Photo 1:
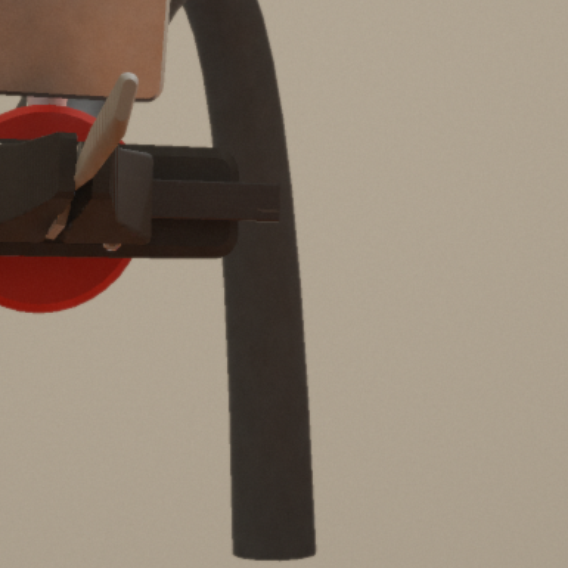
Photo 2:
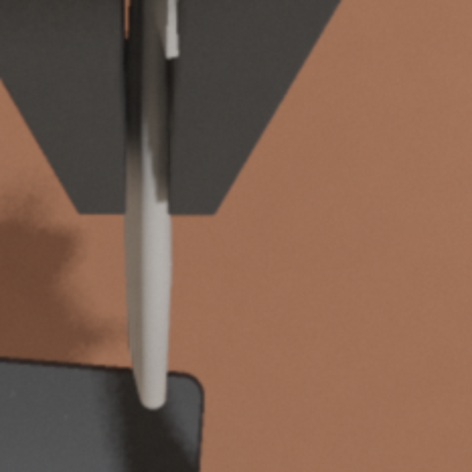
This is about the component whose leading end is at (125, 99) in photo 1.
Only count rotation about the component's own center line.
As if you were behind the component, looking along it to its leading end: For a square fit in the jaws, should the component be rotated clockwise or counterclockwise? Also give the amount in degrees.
13° clockwise

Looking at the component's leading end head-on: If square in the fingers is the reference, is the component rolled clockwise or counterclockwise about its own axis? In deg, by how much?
13° clockwise
